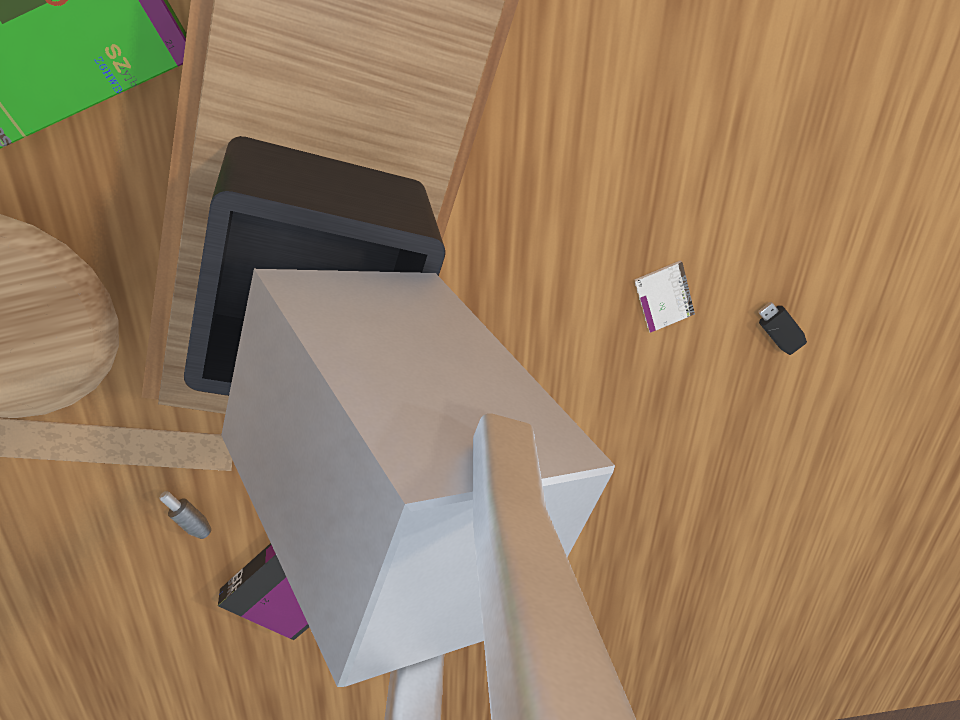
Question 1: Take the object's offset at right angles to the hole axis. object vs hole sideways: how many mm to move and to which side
4.0 mm, left

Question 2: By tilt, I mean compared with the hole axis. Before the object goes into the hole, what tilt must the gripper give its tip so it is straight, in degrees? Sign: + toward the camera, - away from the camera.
-6°

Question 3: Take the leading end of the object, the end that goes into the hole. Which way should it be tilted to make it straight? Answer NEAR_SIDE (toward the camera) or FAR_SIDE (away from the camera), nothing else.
FAR_SIDE

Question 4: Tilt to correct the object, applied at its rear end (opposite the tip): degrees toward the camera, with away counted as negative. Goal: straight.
6°

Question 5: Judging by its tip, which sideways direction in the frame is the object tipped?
Left

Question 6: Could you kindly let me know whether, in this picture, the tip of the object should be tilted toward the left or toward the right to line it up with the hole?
The tip should be tilted toward the right.

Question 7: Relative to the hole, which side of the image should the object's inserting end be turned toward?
Right

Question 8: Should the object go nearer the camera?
Yes

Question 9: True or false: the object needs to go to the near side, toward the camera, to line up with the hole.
True
